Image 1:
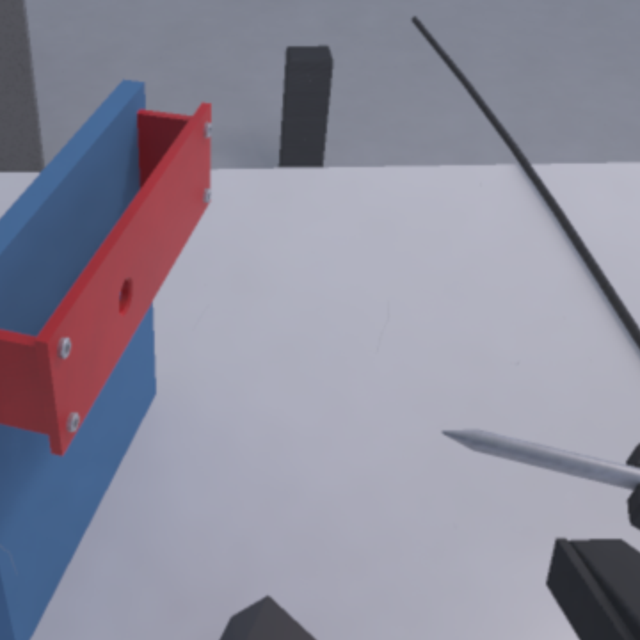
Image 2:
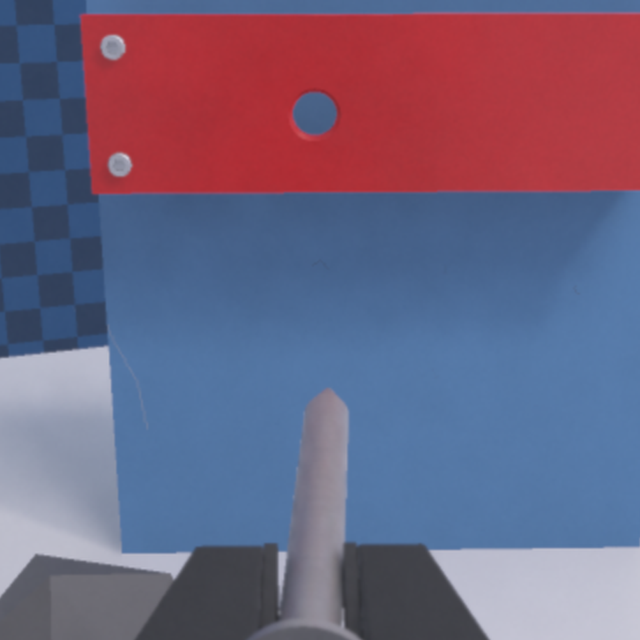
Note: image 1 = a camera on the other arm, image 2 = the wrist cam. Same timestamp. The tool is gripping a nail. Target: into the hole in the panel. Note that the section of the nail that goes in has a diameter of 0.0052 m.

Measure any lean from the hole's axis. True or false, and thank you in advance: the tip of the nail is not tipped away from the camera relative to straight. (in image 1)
False
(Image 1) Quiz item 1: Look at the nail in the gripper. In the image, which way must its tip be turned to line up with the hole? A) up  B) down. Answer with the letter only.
B
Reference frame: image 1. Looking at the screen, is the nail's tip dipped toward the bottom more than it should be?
No
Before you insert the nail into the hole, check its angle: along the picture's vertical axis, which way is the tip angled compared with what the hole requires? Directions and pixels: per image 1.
Up
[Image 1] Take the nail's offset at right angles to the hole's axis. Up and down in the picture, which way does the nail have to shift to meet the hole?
Up
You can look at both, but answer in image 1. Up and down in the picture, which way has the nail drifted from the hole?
Down
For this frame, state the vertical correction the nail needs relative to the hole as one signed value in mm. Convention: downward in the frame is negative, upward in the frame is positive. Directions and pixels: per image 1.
+17.2 mm
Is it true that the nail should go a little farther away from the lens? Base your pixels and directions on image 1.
No
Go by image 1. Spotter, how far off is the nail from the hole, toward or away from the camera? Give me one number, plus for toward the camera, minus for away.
-16.0 mm
